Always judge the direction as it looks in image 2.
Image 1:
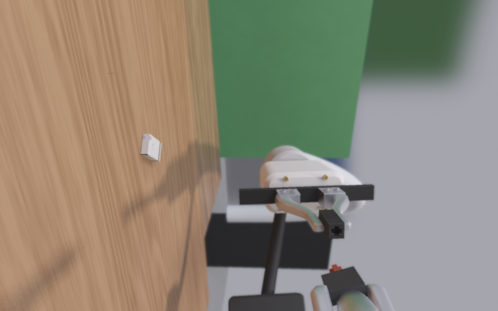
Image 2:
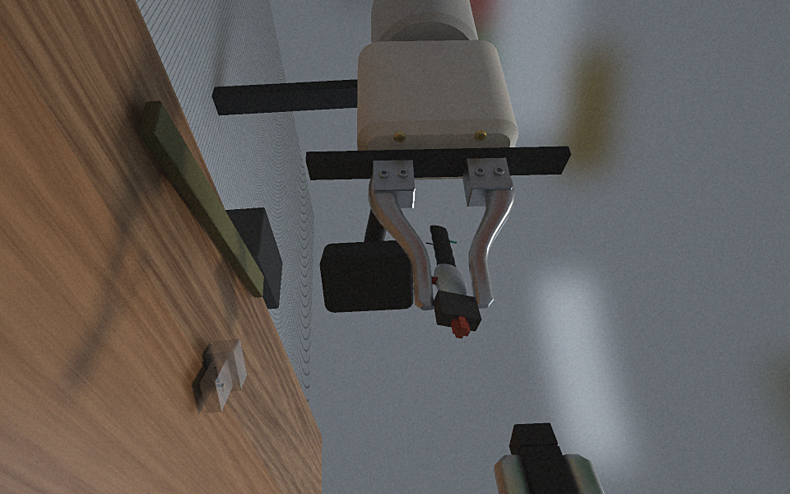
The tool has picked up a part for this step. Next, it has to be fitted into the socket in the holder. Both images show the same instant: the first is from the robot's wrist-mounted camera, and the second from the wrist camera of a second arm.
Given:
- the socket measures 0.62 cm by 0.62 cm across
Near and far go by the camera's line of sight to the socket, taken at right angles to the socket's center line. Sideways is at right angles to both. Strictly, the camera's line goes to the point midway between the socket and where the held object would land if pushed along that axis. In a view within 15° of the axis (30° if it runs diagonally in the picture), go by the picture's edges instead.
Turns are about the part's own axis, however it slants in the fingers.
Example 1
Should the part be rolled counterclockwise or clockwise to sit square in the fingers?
Counterclockwise

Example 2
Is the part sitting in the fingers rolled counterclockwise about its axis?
No

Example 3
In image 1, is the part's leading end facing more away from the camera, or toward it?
Away
